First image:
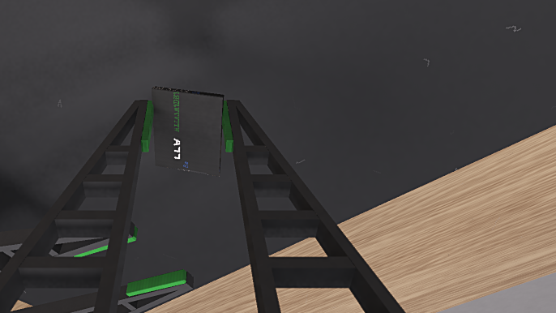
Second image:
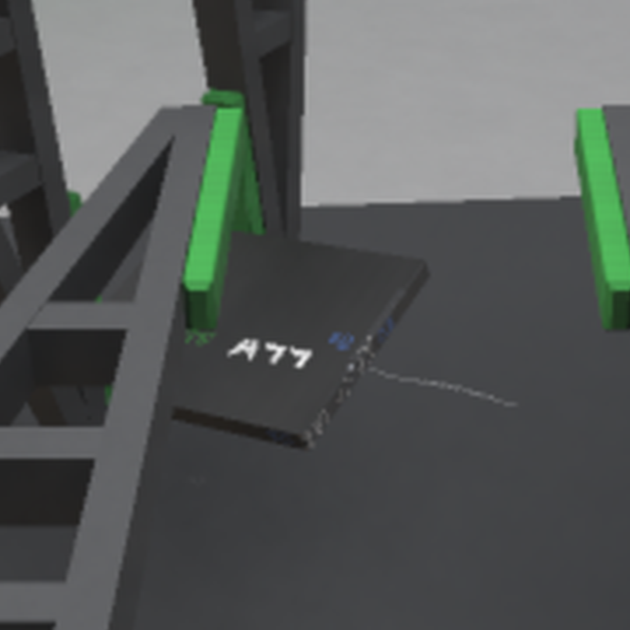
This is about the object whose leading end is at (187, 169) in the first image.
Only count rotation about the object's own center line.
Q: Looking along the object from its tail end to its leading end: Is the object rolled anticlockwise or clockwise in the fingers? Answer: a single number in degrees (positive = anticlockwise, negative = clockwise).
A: -15
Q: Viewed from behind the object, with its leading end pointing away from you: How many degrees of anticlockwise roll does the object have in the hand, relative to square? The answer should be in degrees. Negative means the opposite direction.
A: -15
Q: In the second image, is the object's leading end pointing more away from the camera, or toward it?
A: Toward
